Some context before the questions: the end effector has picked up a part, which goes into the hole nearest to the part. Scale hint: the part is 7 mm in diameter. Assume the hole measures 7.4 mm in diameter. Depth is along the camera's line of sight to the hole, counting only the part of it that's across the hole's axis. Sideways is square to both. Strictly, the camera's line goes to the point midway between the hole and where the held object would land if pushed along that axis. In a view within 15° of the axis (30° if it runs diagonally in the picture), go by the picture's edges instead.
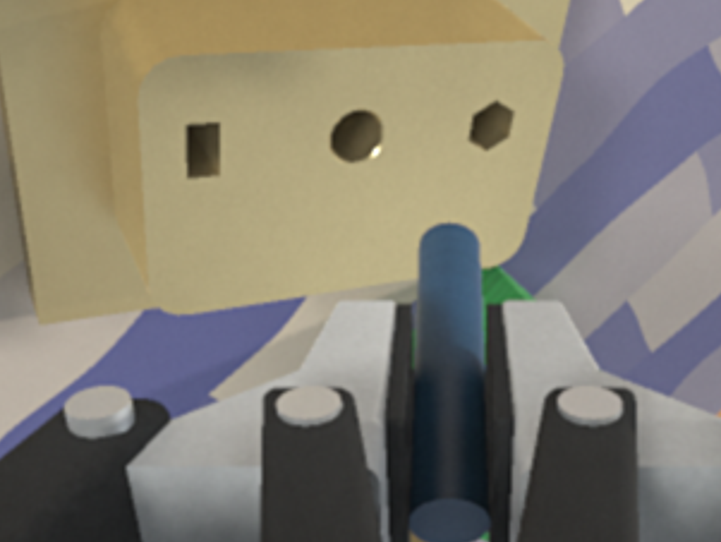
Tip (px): [449, 247]
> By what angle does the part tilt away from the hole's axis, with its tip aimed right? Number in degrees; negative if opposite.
+23
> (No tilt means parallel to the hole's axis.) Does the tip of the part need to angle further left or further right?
Further left
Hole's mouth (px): [357, 137]
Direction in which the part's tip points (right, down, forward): [0.00, -0.73, 0.68]
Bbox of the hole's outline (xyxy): [330, 111, 383, 163]
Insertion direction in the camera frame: [-0.45, -0.64, 0.62]
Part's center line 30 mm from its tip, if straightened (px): [593, 420]
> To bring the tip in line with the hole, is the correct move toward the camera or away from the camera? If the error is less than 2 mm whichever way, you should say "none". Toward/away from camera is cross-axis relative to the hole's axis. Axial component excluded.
none
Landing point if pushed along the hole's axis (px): [357, 137]
